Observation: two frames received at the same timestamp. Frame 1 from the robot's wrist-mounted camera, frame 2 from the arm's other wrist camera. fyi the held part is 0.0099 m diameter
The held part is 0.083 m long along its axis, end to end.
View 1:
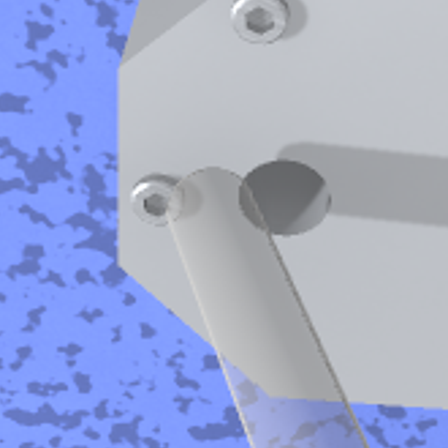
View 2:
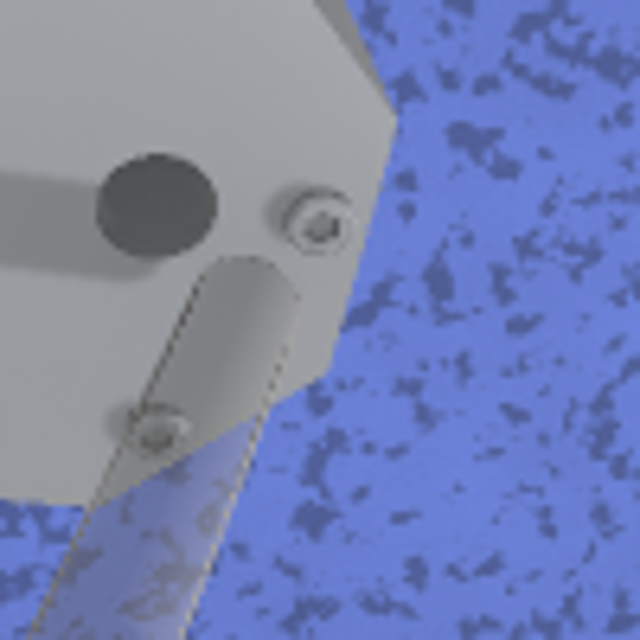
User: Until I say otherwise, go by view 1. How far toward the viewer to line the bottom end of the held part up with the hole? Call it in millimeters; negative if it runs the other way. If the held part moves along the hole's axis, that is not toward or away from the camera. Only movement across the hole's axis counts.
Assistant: -3.5

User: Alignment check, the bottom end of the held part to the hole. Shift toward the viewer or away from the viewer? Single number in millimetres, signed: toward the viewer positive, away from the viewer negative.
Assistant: -3.5

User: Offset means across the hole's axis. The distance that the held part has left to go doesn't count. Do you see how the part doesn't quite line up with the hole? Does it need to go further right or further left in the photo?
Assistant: It needs to go further right.

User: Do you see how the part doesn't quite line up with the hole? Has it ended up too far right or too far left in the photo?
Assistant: It's ended up too far left.

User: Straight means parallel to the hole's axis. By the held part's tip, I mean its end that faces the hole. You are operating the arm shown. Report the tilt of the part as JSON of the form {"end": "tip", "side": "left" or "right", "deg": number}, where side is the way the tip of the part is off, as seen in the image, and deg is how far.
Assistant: {"end": "tip", "side": "left", "deg": 19}

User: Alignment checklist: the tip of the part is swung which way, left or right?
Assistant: left

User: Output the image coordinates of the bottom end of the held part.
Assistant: (207, 201)

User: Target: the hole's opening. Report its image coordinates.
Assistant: (284, 198)

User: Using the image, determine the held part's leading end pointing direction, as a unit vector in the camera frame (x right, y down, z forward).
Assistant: [-0.35, -0.49, 0.80]

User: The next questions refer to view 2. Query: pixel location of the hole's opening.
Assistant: (156, 207)

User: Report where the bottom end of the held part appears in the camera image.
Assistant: (250, 298)

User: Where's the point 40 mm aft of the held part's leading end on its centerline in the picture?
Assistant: (126, 590)

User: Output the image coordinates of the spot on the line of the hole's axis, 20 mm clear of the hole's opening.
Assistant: (175, 332)

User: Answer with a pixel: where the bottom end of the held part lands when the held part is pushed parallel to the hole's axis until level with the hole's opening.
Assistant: (240, 255)

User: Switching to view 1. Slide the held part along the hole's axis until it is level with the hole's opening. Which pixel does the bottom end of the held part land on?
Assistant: (214, 164)
